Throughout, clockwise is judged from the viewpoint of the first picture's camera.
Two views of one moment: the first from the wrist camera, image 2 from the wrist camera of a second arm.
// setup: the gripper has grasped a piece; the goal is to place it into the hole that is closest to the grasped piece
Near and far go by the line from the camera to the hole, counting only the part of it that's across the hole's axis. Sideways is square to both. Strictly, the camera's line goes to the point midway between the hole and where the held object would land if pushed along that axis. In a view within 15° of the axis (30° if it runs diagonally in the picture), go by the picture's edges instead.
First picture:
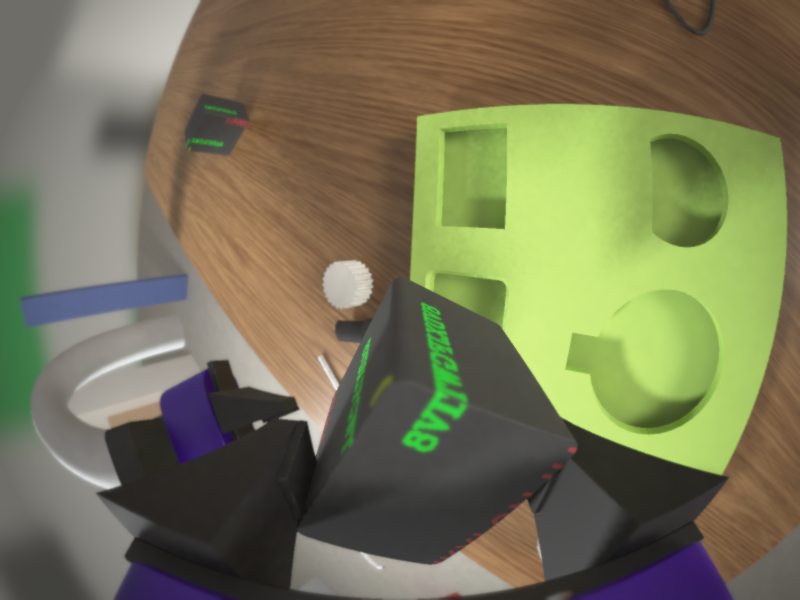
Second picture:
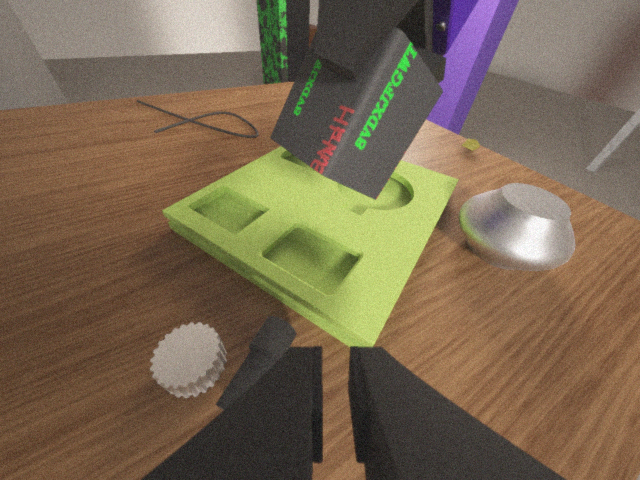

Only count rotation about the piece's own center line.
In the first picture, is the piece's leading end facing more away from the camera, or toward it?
Away
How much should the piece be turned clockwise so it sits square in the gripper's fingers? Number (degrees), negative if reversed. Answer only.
-27
